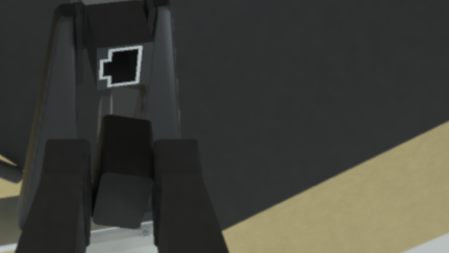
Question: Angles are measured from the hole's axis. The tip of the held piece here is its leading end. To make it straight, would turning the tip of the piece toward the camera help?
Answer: Yes

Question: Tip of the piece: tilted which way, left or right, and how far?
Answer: 9° to the right

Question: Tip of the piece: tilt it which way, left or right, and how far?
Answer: 9° to the left

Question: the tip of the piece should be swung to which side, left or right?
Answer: left

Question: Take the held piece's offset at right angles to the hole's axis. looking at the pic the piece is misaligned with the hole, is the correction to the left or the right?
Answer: to the right

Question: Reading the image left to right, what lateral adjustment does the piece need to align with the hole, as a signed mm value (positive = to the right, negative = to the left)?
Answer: +3.3 mm

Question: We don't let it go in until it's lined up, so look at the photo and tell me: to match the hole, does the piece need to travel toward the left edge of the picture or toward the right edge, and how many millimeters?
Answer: Toward the right edge, 3.3 mm

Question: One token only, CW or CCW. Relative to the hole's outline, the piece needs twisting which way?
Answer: CCW

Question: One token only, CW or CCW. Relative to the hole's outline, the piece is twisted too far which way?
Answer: CW

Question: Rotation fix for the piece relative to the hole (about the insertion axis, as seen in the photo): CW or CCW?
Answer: CCW
